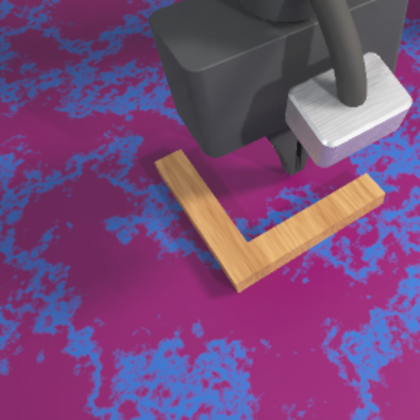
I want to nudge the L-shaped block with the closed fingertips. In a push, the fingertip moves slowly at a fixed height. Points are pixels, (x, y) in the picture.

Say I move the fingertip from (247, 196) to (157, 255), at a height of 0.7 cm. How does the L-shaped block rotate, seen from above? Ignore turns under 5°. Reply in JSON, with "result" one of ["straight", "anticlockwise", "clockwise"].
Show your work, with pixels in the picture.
In the picture, it goes mostly left.
The center of mass is at (258, 218).
The push's line passes above the center of mass.
Pushing left, above the center of mass, turns it counterclockwise.
Answer: {"result": "anticlockwise"}
